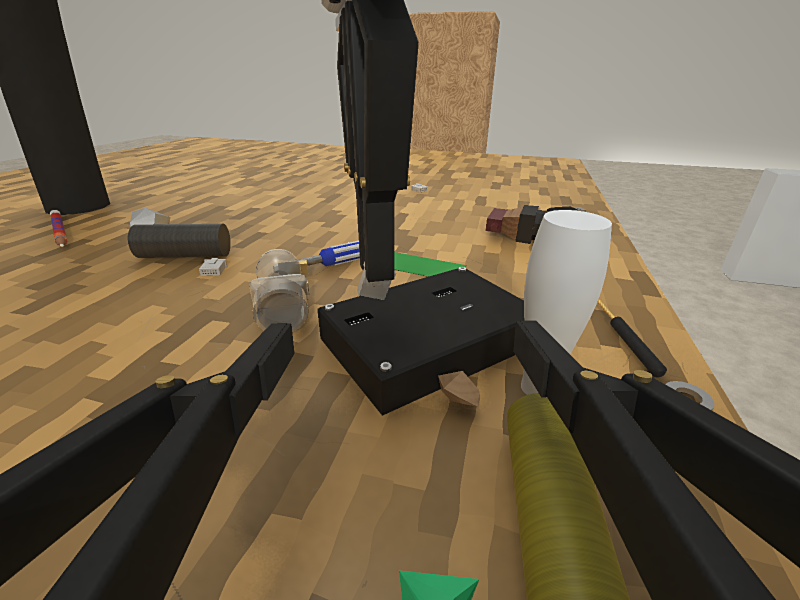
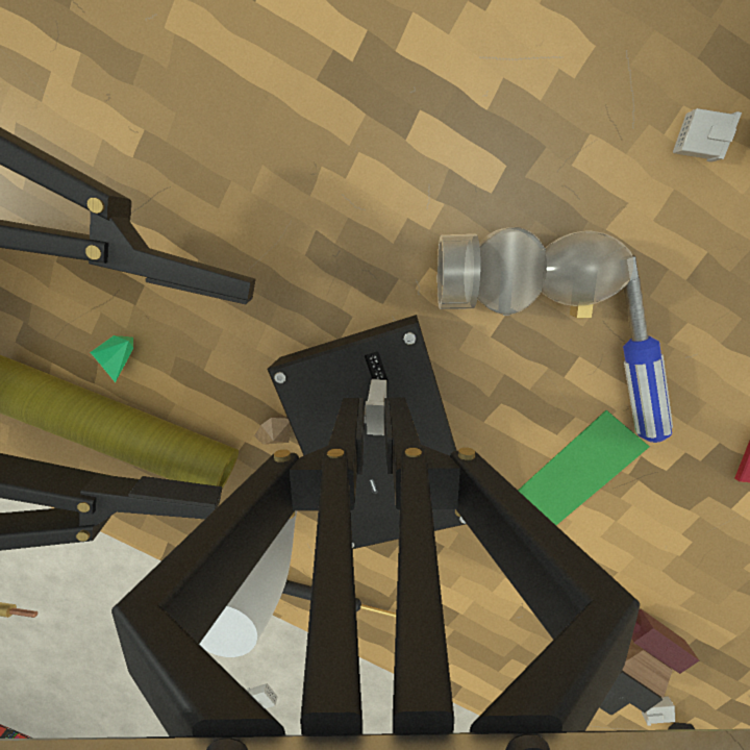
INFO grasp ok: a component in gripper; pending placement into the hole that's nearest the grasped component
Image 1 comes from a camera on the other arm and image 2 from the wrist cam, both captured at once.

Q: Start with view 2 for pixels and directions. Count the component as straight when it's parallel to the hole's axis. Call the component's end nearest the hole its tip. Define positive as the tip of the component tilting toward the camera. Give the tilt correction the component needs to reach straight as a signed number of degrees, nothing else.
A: -19

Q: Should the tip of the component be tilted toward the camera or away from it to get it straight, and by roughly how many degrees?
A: Away from the camera, 19°

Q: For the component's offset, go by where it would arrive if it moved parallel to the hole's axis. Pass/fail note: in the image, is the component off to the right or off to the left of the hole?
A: Off to the right

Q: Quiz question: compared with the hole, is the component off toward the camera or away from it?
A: Away from it

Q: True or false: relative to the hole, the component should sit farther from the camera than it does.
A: False

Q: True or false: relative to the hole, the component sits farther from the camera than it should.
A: True

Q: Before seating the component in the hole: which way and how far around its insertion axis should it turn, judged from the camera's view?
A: counterclockwise 18°

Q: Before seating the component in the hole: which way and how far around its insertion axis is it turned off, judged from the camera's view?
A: clockwise 18°

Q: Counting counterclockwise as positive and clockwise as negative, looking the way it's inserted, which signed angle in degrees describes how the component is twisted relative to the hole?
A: -18°
